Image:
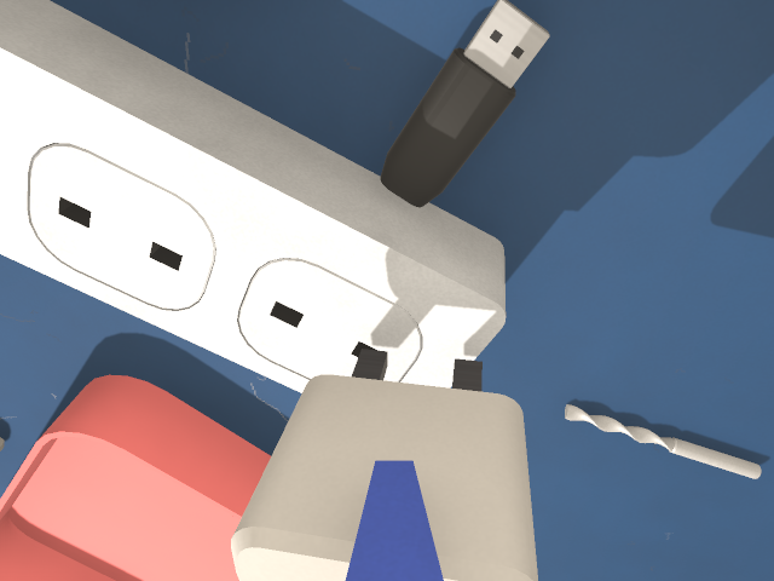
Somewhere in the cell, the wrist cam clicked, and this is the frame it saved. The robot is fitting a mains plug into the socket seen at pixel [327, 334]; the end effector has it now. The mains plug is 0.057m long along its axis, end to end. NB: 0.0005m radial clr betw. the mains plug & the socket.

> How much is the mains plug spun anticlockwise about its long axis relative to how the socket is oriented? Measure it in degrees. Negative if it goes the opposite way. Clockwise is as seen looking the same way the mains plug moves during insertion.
27

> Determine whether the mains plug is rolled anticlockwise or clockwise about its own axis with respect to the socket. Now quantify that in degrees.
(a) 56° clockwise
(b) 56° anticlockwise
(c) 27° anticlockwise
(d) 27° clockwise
c

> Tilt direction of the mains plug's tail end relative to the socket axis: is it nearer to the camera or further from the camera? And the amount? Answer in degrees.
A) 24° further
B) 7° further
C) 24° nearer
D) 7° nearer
D

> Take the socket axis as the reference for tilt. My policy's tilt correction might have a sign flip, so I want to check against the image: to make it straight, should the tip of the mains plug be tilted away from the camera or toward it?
The tip should be tilted toward the camera.

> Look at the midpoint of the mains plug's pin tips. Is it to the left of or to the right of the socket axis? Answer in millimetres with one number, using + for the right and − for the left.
23.2

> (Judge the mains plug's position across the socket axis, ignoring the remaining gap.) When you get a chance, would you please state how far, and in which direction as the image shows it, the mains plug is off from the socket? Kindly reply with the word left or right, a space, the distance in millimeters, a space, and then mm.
right 23.2 mm

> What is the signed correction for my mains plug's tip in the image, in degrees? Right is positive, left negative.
-2°

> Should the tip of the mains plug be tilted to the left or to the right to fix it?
The tip should be tilted to the left.
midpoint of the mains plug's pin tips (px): [420, 360]
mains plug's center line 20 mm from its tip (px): [409, 418]
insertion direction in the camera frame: [0.17, -0.57, 0.80]
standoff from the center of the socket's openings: 2.5 mm
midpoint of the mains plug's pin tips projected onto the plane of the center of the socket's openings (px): [422, 353]
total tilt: 7°
